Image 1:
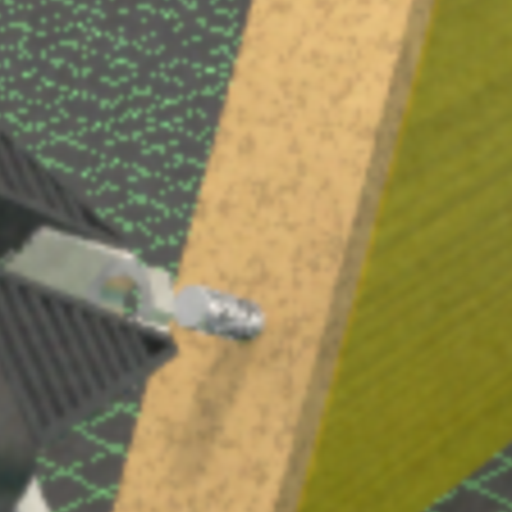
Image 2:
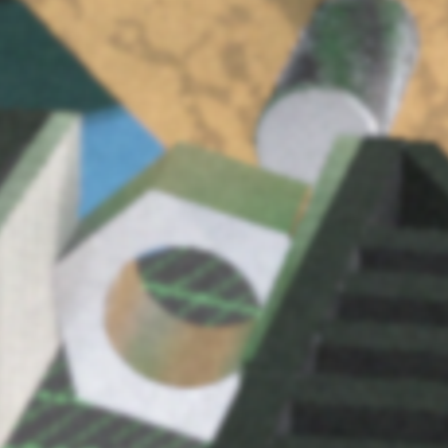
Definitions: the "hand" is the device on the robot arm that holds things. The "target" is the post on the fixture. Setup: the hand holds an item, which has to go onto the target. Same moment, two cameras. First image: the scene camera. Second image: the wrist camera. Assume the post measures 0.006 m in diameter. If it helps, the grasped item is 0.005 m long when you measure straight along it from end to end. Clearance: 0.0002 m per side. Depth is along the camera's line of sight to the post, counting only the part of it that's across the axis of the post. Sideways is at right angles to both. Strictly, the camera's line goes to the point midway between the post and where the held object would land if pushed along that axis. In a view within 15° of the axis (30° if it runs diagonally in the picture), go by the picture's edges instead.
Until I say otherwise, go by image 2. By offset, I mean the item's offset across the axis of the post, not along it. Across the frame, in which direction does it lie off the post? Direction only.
left

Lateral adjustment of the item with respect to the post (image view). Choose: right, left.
Right

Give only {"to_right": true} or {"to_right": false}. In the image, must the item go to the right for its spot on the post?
{"to_right": true}
